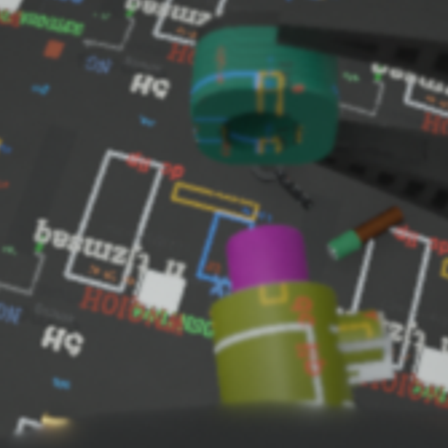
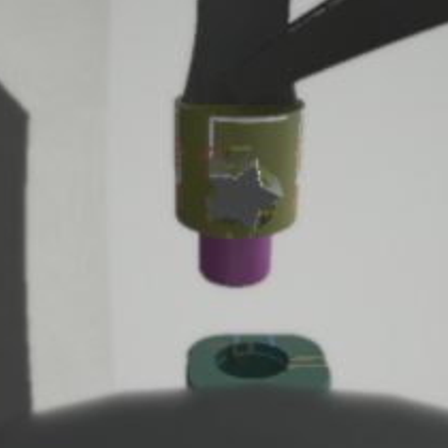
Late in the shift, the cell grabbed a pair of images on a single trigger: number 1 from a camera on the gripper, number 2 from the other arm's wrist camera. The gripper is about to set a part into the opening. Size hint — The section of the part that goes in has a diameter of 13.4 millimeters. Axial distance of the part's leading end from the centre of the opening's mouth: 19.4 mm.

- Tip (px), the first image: (264,240)
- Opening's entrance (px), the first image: (261,133)
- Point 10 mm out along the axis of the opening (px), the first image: (260,182)
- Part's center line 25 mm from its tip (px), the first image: (284,379)
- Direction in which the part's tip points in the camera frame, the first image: [-0.14, -0.96, 0.23]
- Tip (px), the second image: (234,270)
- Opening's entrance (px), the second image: (251,359)
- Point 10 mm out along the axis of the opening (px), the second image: (252,314)
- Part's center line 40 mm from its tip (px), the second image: (241,54)
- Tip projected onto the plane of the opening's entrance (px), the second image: (233,361)
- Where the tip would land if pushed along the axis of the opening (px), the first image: (265,143)
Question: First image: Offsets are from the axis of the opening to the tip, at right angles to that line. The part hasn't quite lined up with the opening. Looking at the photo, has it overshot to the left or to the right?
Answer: It has overshot to the right.
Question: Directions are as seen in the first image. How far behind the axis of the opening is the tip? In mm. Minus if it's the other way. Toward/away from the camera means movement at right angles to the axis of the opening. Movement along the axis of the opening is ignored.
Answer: 4
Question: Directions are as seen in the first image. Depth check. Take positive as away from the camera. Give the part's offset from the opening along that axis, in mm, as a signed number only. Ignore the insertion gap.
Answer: +4
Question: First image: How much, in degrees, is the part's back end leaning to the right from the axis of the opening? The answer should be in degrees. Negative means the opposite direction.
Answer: 8
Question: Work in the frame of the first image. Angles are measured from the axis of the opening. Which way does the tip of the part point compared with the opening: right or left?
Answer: Left
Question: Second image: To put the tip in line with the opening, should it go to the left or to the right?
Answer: Right
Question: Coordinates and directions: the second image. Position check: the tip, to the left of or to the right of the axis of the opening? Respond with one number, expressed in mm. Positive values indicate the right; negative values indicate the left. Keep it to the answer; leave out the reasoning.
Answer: -4
